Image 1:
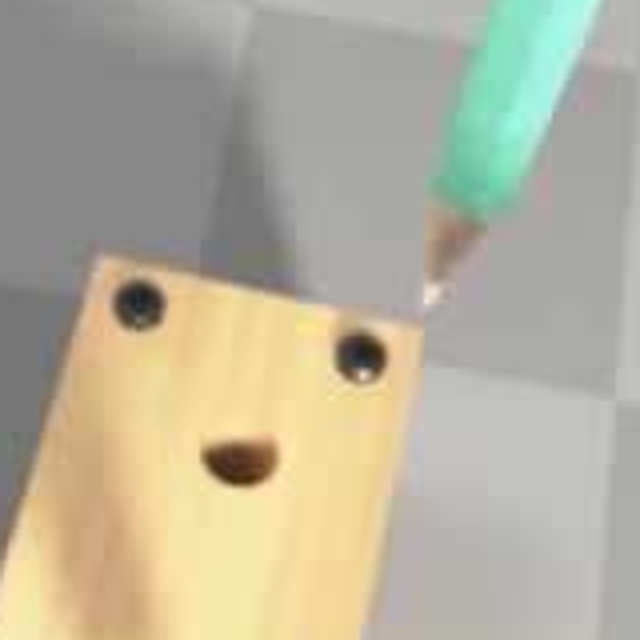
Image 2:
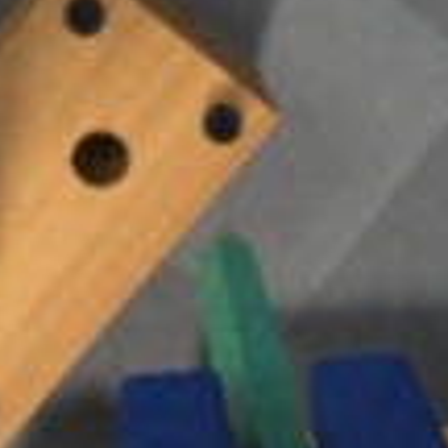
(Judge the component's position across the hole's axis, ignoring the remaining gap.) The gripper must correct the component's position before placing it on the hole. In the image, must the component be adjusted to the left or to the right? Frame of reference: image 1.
To the left
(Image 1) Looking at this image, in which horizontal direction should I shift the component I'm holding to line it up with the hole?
To the left.
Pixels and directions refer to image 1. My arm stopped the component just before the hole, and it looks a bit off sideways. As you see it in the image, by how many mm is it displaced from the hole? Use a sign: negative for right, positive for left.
-12 mm
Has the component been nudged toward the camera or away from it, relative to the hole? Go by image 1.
Away from it
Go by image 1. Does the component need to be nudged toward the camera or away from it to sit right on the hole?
Toward it
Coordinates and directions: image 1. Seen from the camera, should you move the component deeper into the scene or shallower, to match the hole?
Shallower
